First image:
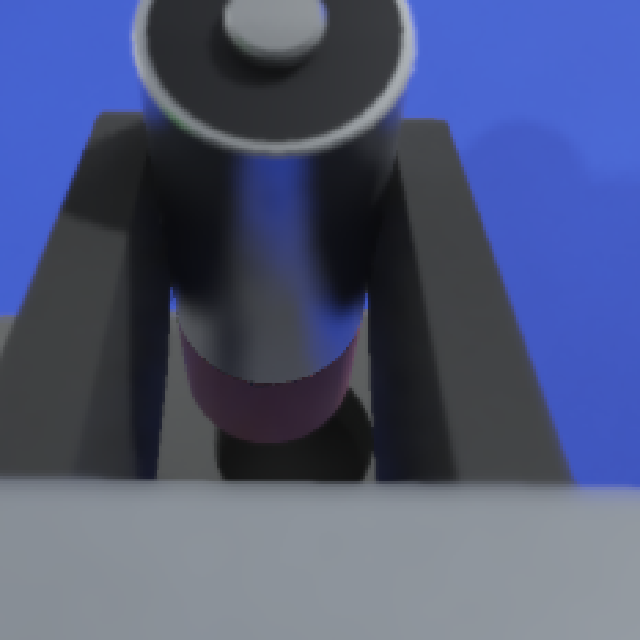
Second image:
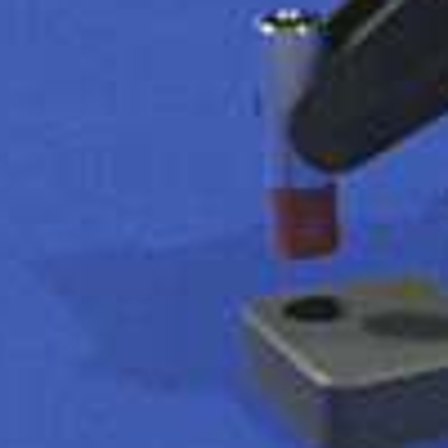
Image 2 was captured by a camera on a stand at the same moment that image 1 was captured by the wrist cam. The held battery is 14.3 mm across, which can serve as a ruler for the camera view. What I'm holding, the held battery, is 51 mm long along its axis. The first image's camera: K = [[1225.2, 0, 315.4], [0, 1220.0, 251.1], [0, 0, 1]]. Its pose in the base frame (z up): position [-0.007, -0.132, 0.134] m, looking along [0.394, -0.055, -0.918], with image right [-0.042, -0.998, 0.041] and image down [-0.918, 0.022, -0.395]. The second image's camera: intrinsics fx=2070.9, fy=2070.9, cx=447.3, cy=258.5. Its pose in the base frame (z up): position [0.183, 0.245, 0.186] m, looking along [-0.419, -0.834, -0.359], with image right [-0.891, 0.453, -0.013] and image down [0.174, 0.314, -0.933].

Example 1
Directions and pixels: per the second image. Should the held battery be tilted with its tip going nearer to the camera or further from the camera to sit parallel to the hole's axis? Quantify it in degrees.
1° nearer

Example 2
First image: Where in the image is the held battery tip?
x=268, y=365

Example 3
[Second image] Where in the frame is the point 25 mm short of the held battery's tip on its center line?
x=299, y=135

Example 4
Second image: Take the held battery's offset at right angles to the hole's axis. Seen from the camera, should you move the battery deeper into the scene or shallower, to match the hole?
Deeper

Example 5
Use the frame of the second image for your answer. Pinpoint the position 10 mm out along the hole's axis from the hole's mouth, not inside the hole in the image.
x=315, y=266

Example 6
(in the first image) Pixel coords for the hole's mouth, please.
x=293, y=440

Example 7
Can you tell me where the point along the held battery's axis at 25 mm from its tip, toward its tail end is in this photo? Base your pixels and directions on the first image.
x=271, y=242

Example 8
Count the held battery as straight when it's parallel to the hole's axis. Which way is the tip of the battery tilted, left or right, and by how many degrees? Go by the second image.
Right, 2 degrees

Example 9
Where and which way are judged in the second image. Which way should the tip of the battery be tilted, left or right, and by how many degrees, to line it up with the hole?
Left, 2 degrees

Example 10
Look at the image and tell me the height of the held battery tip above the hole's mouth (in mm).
15.3

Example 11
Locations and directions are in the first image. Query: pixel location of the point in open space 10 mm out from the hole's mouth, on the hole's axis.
x=296, y=412

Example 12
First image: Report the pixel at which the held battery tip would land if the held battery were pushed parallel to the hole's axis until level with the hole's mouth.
x=267, y=413

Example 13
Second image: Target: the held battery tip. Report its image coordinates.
x=306, y=248

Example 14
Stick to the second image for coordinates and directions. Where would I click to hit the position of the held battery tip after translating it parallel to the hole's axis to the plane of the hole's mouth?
x=309, y=315

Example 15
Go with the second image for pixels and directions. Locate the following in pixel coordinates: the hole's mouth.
x=317, y=309

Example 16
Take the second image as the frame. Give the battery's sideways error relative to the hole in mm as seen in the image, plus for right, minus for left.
-1.7 mm

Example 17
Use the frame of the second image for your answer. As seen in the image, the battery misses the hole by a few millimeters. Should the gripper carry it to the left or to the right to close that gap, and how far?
To the right, 1.7 mm

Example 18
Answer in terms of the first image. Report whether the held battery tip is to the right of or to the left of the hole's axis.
Left

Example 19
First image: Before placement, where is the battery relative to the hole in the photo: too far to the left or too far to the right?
It's too far to the left.

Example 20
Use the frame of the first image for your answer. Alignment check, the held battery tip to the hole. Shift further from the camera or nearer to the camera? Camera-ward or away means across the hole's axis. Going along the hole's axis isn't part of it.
Nearer

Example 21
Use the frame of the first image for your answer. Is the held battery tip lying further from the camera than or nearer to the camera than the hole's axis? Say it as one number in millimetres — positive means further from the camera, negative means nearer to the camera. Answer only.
2.6
